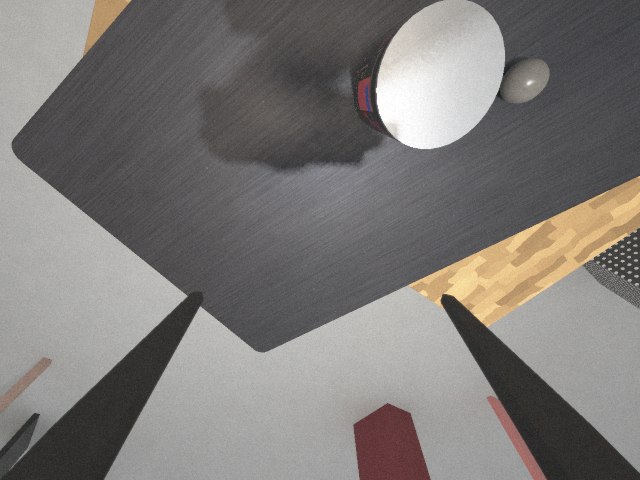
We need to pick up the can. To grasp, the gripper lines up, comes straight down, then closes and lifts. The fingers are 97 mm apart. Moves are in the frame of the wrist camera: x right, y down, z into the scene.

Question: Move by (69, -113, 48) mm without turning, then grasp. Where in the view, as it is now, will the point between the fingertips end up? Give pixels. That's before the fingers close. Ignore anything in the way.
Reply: (436, 91)

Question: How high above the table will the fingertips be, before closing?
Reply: 110 mm

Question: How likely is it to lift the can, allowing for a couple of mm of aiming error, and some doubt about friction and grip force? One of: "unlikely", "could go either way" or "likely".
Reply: could go either way
